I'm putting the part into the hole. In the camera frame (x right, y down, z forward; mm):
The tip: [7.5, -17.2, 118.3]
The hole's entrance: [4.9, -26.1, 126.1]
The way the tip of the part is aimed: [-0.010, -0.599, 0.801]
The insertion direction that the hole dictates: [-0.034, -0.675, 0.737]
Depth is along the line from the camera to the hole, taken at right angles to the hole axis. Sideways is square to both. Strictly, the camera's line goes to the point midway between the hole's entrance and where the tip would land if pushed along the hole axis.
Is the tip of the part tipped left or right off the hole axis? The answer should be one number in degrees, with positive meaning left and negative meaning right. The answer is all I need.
-0.5

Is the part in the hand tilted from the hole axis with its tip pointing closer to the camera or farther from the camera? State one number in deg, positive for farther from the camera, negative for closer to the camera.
5.8

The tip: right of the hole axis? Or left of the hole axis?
right

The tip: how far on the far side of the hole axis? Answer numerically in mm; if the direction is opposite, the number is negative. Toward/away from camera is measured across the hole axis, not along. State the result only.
1.6
